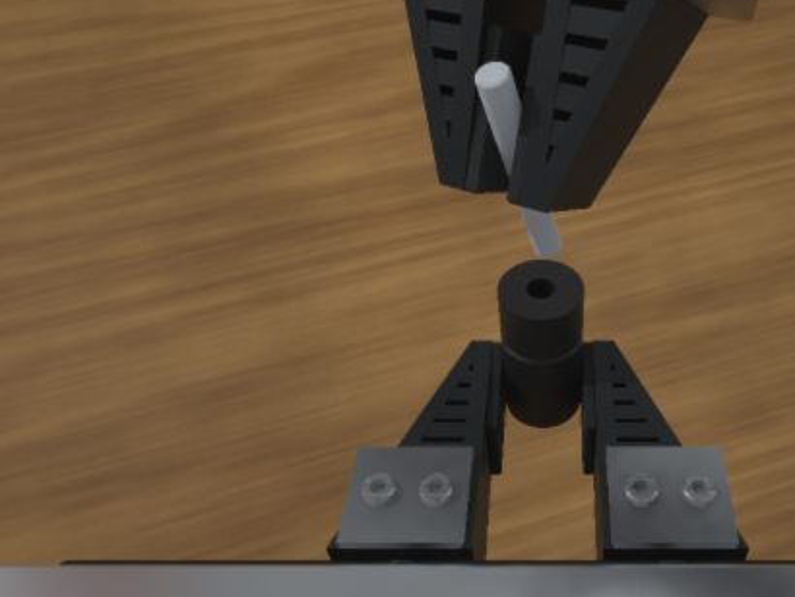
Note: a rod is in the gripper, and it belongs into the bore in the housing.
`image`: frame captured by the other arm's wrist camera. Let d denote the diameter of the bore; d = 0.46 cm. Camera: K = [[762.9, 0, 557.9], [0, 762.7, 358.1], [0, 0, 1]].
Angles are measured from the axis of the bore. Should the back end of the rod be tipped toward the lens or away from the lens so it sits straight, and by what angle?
Away from the lens, 11°
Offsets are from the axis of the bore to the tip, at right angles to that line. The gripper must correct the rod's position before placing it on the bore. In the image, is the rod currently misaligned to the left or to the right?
To the right
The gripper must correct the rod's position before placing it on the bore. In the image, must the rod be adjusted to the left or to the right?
To the left
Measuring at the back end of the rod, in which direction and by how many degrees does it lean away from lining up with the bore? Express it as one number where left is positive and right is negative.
+11°
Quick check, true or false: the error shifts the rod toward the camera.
True
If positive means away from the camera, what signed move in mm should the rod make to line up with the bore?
+1 mm
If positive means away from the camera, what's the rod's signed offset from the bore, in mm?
-1 mm
